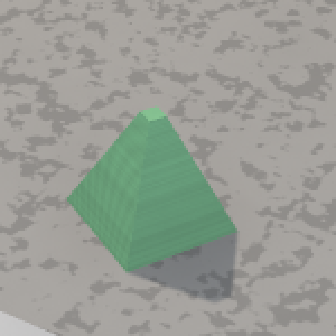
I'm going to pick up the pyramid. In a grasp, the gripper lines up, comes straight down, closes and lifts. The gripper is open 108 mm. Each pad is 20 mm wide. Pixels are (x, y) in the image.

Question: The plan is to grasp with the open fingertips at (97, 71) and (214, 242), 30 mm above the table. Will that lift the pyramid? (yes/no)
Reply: yes
